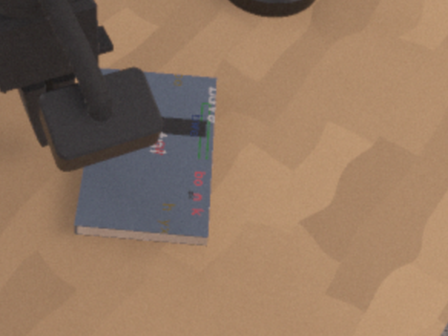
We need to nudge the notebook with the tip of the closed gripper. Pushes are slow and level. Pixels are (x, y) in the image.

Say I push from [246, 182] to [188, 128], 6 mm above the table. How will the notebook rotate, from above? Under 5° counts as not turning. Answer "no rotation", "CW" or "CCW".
CCW
